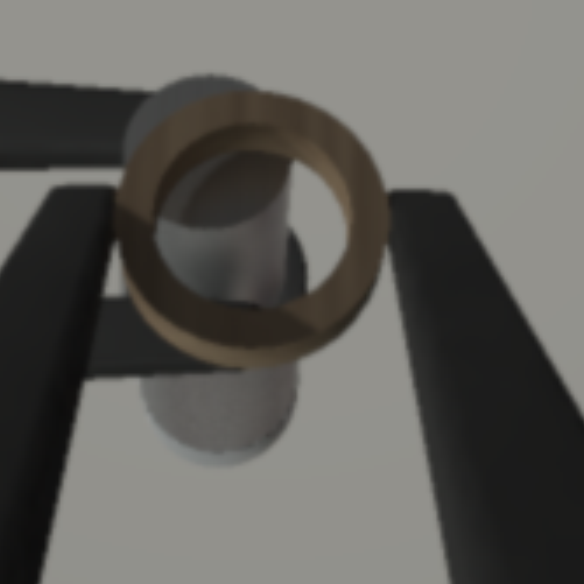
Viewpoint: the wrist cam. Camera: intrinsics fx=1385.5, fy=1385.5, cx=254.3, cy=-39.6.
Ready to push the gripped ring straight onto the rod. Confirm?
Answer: No. Shift the gripped ring 4 mm left and 10 mm away from the camera. Then push it straight on.

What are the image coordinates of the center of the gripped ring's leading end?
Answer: [251, 237]

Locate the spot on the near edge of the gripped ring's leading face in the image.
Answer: [255, 369]

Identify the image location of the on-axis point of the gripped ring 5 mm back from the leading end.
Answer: [251, 216]

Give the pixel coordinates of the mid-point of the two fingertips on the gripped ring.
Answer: [252, 207]

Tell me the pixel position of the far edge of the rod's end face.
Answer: [207, 74]

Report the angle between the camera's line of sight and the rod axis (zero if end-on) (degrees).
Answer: 25 deg

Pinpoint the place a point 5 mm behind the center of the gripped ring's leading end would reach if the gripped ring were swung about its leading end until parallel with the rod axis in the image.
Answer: [251, 216]

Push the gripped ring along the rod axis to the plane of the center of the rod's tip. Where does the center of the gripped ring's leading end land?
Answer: [251, 246]
